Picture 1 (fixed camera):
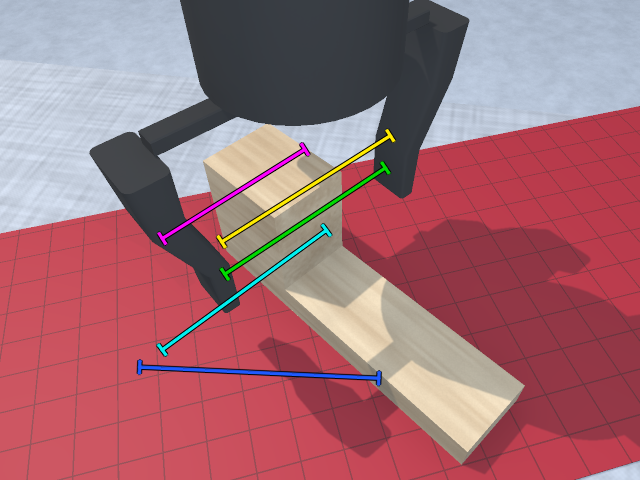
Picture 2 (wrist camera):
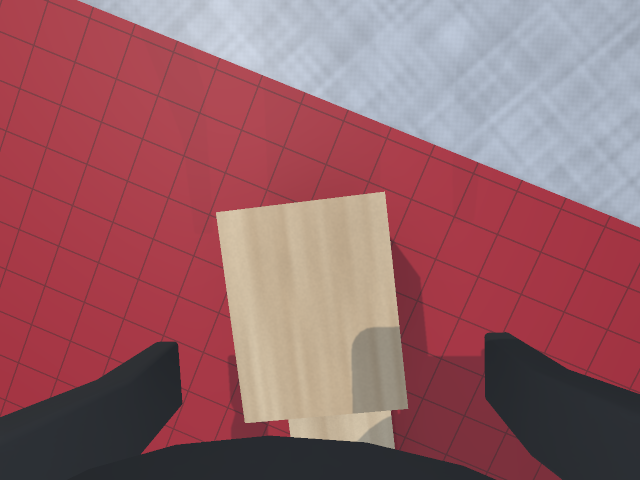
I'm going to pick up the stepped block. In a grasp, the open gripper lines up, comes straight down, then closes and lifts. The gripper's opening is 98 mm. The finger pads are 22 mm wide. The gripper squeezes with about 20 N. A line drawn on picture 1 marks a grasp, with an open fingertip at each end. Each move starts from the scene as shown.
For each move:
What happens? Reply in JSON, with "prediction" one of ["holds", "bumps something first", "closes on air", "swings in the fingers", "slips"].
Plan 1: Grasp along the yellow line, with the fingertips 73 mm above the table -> {"prediction": "closes on air"}
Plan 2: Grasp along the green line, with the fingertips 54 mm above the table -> {"prediction": "holds"}
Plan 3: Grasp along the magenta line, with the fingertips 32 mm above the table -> {"prediction": "holds"}
